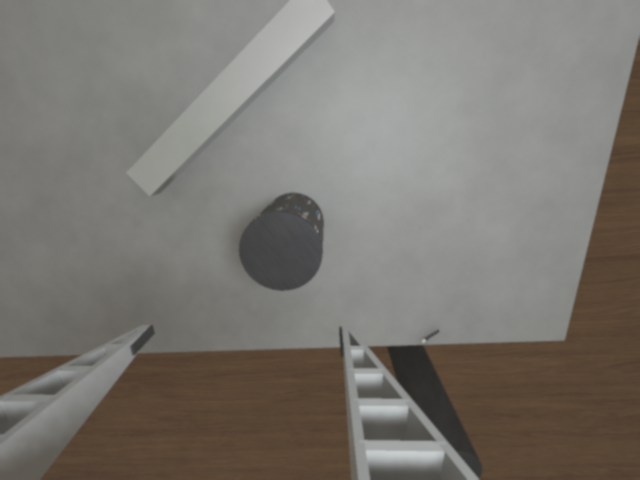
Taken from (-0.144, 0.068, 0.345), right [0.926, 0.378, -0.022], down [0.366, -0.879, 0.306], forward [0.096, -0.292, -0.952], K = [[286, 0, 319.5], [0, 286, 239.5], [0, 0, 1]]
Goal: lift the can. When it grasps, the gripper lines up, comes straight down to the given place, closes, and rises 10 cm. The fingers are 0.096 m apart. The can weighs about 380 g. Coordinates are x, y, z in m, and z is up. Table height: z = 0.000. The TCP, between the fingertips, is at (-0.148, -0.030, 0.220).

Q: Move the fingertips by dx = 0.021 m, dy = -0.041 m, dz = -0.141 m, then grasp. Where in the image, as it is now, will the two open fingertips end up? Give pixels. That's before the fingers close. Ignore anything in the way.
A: (243, 285) and (336, 285)

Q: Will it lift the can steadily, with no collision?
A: No
